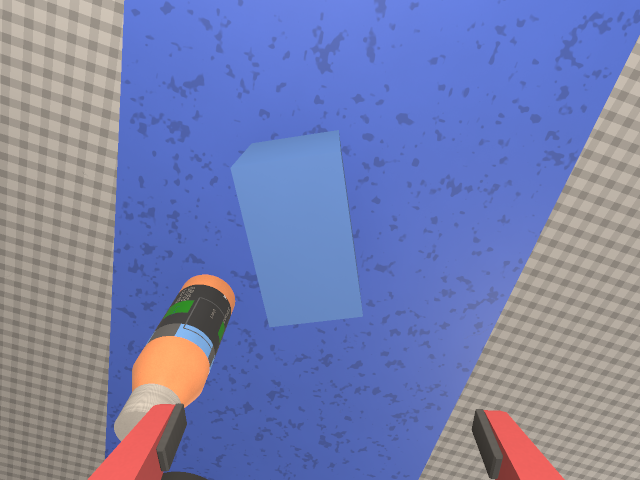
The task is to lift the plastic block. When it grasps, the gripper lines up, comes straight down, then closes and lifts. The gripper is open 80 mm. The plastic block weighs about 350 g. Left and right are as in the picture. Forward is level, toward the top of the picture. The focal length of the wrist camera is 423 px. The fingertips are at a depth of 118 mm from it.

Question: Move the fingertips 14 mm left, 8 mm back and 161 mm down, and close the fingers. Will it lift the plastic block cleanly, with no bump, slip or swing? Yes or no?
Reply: Yes
